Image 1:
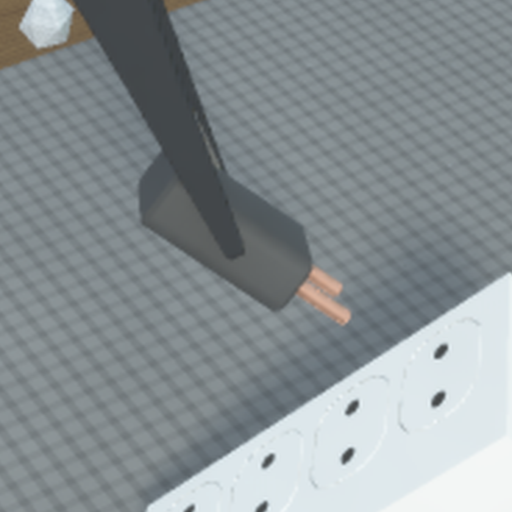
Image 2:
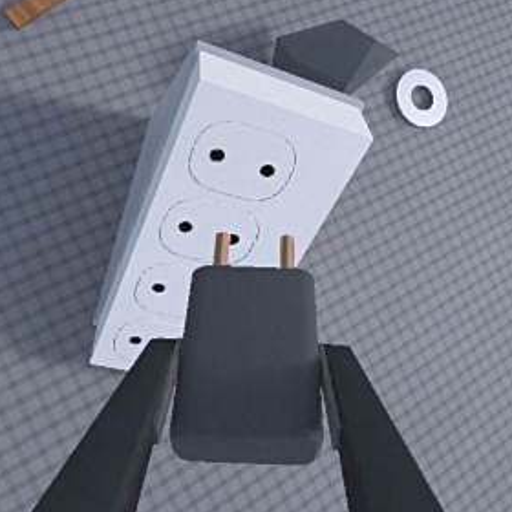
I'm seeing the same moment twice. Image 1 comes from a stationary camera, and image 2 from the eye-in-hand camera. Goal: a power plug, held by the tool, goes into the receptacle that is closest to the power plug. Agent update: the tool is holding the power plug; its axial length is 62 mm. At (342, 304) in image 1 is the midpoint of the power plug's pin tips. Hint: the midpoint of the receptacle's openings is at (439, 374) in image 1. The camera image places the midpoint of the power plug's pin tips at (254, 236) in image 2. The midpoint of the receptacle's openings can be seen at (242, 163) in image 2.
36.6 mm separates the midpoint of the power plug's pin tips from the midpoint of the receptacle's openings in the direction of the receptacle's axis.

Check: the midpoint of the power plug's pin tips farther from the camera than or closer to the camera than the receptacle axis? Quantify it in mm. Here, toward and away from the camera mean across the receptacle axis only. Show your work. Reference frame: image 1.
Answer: Image 1: tip at (342, 304), receptacle at (439, 374)
Image 2: tip at (254, 236), receptacle at (242, 163)
Let g be the gap along the axis, d the offset away from image 1's camera, and s the offset downward in image 1
s ≈ 2.6 mm
In image 1 it looks 31.5 mm out along the axis: 0.87 g + 0.49 d = 31.5
In image 2 it looks 1.4 mm across the axis (right is positive): -0.99 d + 0.11 s = 1.4
Solving: g = 36.8 mm, d = -1.1 mm
=> Closer, 1.1 mm
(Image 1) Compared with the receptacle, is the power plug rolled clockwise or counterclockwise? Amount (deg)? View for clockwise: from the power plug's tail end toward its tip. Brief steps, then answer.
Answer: Across its tip, its midline runs from (338, 310) to (347, 298)
Matched to the receptacle, that would run from (338, 309) to (347, 300)
So it's rolled about 21° counterclockwise
=> Counterclockwise, 21 degrees
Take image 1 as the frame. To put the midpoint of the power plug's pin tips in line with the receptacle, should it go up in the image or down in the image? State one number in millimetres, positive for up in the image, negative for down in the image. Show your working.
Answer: Tip at (342, 304), receptacle at (439, 374)
Gap along the axis ≈ 36.6 mm
Pushed straight in, it lands at (435, 383)
Its miss has a component of 9.4 px down in the image
Scale that way ≈ 3.68 px/mm
Offset = 9.4 / 3.68 = 2.6 mm
=> 2.6
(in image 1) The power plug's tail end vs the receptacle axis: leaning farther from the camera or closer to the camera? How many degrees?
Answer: Farther, 7 degrees
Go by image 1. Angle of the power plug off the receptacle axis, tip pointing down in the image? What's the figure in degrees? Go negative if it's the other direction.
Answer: -6
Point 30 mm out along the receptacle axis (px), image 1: (364, 310)
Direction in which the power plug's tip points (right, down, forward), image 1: [0.80, 0.56, 0.23]
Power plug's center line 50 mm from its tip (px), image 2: (248, 398)
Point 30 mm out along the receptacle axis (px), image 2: (248, 217)
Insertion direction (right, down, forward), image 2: [-0.09, -0.57, 0.81]
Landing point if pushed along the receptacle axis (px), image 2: (247, 168)
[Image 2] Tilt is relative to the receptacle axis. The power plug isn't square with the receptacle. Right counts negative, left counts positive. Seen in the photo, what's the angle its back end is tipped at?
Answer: 7°
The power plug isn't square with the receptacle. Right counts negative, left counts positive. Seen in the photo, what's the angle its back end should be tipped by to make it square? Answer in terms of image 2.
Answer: -7°
